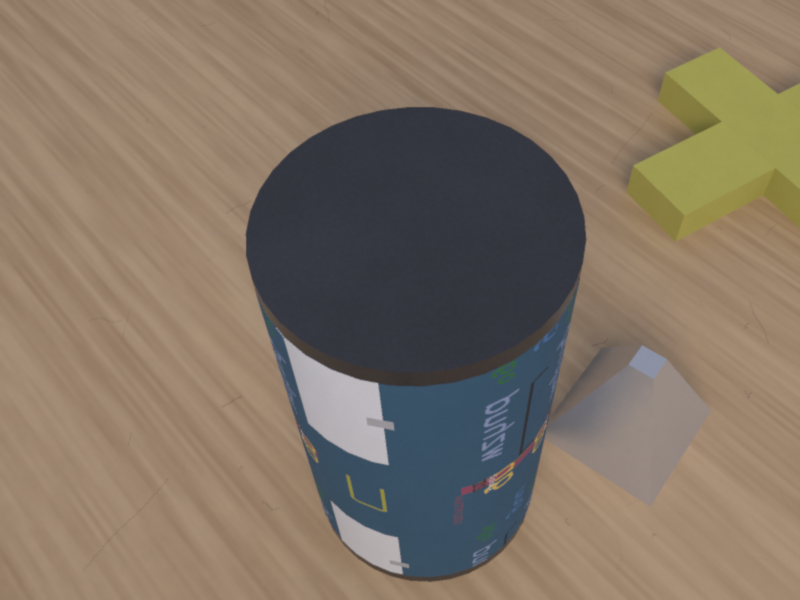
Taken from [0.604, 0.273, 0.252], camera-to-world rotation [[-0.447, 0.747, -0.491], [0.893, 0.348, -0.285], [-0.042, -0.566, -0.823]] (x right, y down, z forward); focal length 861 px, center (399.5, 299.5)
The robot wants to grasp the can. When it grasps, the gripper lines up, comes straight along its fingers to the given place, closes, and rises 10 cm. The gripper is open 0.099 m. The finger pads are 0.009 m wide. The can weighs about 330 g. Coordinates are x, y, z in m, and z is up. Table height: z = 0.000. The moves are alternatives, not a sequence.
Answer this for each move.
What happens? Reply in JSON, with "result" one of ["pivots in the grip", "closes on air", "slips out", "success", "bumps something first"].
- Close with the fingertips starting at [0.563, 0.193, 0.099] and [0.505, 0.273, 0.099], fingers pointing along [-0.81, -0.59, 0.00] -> {"result": "slips out"}
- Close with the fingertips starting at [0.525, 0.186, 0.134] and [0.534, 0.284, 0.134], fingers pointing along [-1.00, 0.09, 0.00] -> {"result": "closes on air"}
